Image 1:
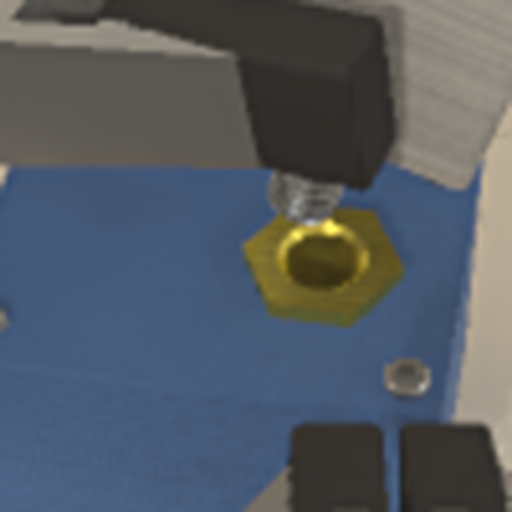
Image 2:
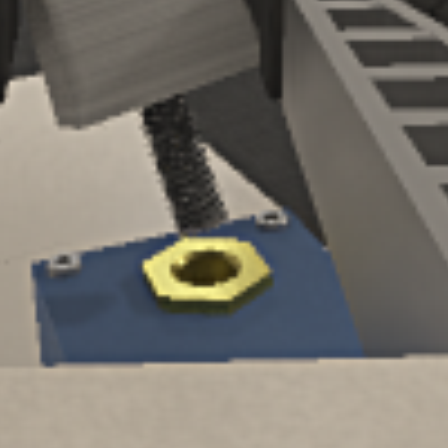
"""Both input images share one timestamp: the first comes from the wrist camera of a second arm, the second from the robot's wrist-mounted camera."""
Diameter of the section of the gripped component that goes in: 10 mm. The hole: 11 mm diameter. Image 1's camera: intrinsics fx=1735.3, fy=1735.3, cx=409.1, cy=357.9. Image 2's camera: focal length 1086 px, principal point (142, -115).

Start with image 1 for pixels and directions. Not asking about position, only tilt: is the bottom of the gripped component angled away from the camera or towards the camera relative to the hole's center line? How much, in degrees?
6° towards

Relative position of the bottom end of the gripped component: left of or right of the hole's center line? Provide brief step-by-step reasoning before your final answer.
Bottom at (298, 202), hole at (322, 256)
Gap along the axis ≈ 9.5 mm
Pushed straight in, it lands at (299, 248)
Its miss has a component of 23.1 px left
Scale that way ≈ 6.96 px/mm
Offset = 23.1 / 6.96 = 3.3 mm
Answer: Left

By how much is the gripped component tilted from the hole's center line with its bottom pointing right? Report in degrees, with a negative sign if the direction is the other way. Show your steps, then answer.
Bottom at (298, 202)
10 mm back along its center line: (324, 149)
If it were straight, that would be at (298, 150)
The difference has a component of 26.3 px right
At about 7.38 px/mm, that's 26.3 / 7.38 = 3.6 mm
Its upper end leans asin(3.6 / 10) = 21° that way, so its bottom points left
Answer: -21
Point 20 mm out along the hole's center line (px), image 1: (322, 156)
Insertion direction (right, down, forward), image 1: [-0.04, 0.63, 0.78]
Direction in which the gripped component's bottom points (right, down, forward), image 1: [-0.39, 0.67, 0.64]
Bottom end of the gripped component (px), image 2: (203, 226)
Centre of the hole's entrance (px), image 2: (205, 267)
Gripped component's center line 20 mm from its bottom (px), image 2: (165, 115)
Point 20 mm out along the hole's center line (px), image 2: (197, 161)
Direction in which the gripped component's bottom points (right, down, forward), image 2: [0.33, 0.94, -0.13]
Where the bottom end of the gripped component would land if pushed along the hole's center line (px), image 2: (207, 278)

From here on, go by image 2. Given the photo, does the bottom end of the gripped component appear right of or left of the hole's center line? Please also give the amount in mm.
0.2 mm right
